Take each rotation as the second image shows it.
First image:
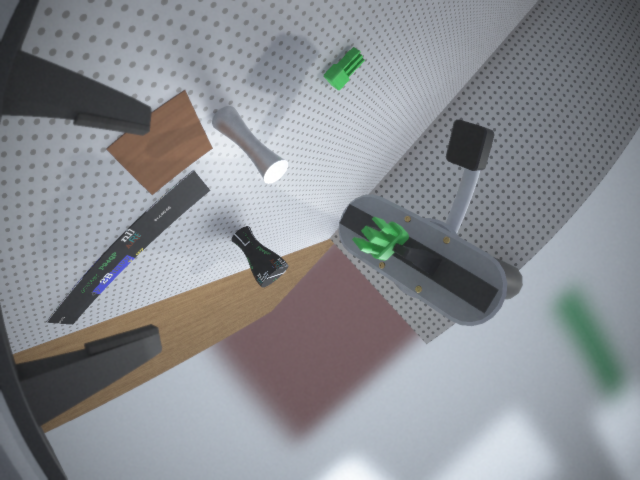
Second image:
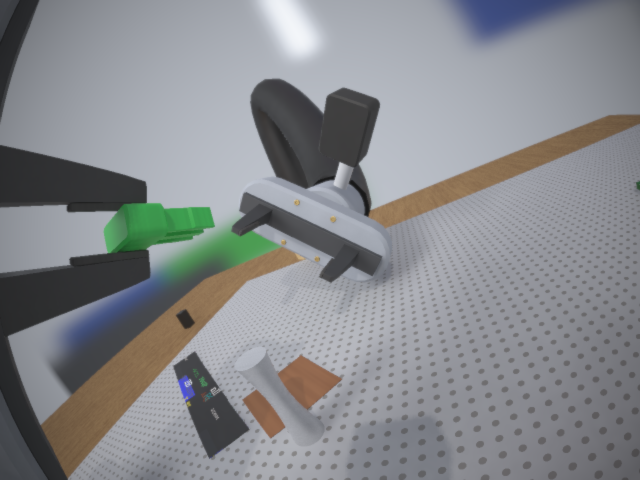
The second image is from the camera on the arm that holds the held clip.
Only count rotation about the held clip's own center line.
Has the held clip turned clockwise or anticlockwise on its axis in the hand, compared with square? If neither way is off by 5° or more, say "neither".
Anticlockwise
